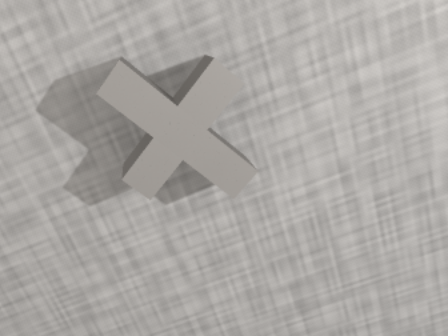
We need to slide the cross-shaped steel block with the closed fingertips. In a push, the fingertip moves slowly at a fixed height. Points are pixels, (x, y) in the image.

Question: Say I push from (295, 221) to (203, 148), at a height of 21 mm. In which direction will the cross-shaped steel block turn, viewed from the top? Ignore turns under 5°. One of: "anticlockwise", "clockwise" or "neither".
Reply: neither
